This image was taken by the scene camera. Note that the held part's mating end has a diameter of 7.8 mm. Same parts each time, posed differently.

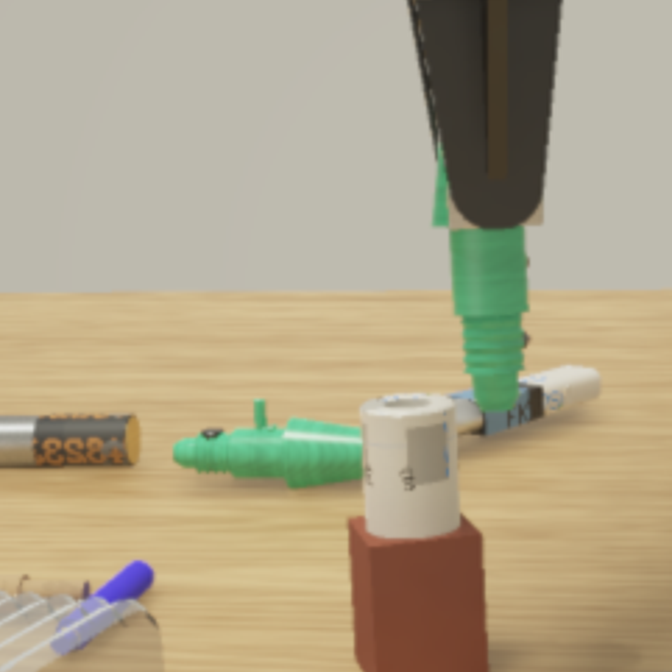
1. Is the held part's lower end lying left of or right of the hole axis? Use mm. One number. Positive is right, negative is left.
15.3
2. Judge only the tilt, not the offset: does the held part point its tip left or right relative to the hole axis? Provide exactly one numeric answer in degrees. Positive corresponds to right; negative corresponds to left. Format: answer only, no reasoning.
1

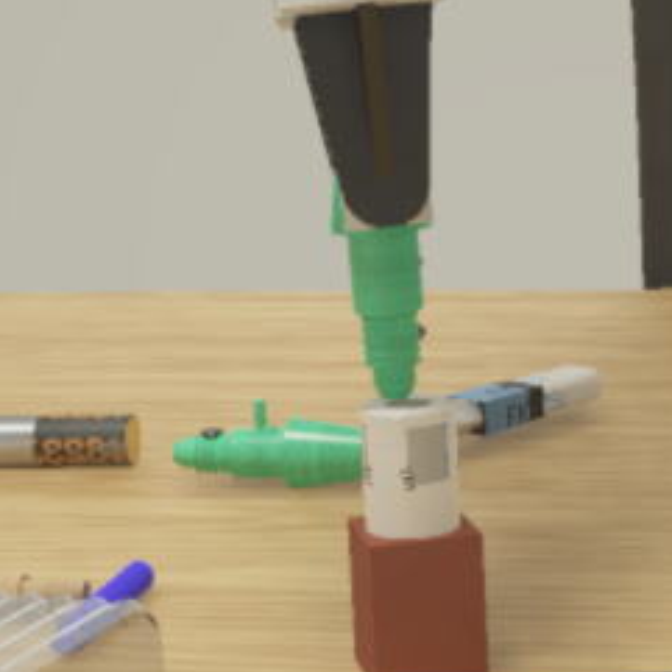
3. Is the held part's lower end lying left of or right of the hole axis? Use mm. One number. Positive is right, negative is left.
-2.0
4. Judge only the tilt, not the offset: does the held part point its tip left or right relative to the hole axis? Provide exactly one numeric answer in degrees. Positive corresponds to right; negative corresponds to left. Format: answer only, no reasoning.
2

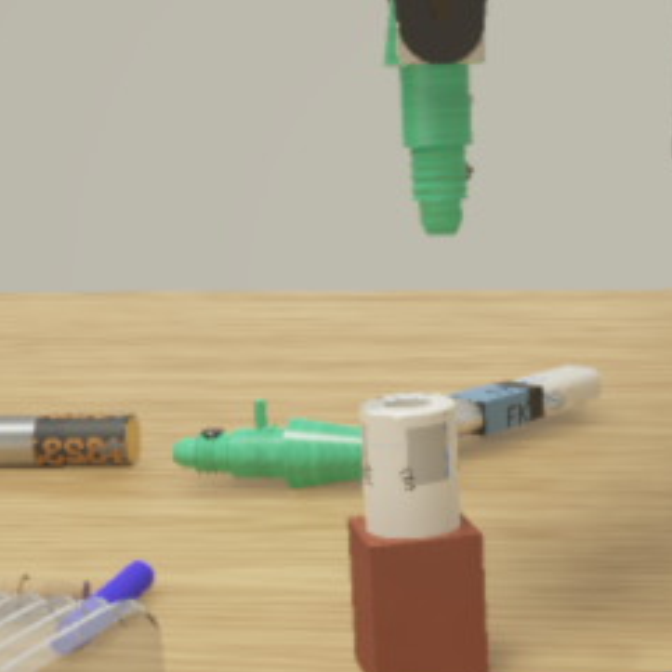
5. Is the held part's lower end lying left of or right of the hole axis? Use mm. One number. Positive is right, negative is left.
7.6
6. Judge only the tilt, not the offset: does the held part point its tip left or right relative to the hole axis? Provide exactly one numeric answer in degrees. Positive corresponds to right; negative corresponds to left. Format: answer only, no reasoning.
0
